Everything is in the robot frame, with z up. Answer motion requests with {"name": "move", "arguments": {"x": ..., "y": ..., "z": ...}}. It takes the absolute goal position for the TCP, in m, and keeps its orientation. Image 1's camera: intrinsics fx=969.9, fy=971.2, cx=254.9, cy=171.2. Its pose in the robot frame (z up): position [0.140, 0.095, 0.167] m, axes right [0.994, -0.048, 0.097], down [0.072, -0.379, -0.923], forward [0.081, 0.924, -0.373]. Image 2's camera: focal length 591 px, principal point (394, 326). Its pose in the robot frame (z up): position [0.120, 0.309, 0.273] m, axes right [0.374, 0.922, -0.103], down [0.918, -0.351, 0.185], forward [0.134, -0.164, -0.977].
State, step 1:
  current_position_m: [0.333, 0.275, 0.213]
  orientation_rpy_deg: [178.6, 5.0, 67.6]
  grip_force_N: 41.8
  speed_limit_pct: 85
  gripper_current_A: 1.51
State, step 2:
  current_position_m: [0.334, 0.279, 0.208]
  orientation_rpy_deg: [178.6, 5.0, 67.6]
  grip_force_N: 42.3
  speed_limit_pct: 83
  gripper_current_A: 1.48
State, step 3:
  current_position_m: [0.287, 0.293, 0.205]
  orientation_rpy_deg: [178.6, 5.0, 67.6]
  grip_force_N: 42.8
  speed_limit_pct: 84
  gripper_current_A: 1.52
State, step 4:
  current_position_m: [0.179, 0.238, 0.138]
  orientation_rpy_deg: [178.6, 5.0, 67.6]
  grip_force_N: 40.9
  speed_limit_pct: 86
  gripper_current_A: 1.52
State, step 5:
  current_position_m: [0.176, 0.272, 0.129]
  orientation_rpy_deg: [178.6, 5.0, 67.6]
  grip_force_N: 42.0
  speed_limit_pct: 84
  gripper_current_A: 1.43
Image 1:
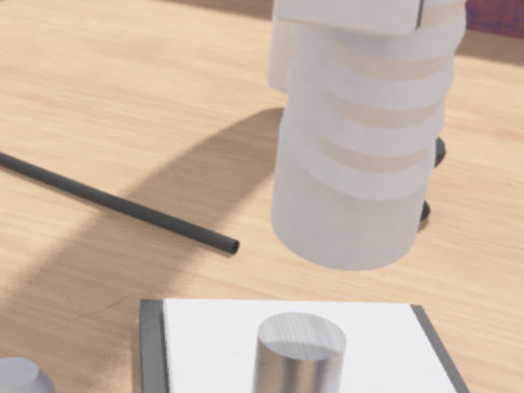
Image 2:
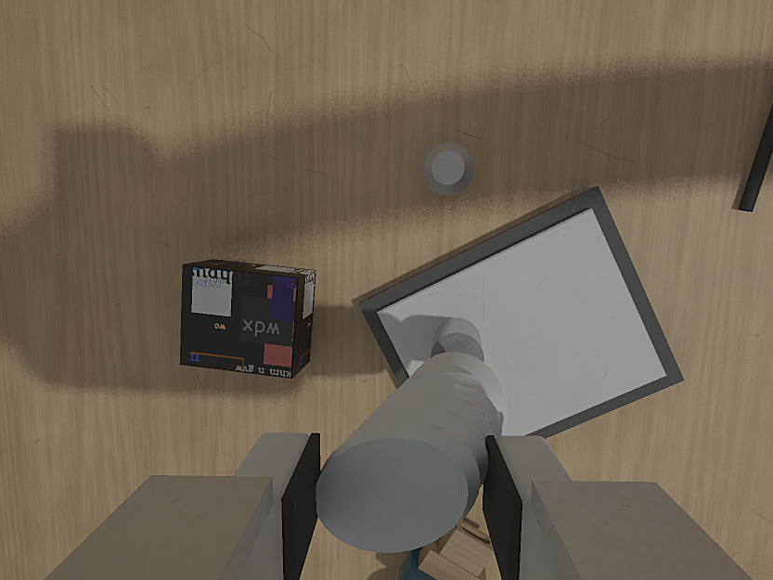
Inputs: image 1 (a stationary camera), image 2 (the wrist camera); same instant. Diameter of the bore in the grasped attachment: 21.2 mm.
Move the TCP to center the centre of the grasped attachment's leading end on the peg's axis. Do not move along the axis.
{"name": "move", "arguments": {"x": 0.171, "y": 0.274, "z": 0.129}}
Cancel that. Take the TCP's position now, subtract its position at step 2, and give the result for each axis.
[-0.158, -0.007, -0.079]
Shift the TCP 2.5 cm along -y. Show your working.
Now at [0.176, 0.272, 0.129]
Move by [0.000, -0.025, 0.000]
x: 0.176 + 0.000 = 0.176
y: 0.272 - 0.025 = 0.247
z: 0.129 + 0.000 = 0.129
Final answer: {"name": "move", "arguments": {"x": 0.176, "y": 0.247, "z": 0.129}}
